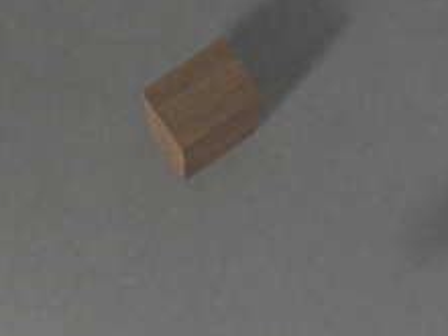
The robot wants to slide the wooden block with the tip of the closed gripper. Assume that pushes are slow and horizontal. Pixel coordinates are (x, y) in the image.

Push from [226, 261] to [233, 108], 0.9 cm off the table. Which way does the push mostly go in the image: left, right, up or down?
up

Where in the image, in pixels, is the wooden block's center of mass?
[202, 113]

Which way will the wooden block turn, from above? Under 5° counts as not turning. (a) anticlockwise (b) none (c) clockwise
a
